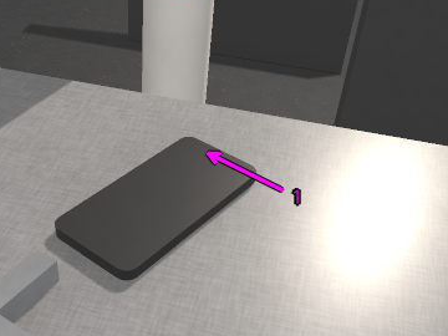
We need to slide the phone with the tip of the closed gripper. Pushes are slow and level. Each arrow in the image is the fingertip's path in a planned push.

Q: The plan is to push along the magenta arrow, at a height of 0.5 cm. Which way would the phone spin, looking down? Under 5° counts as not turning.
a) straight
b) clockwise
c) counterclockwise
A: c
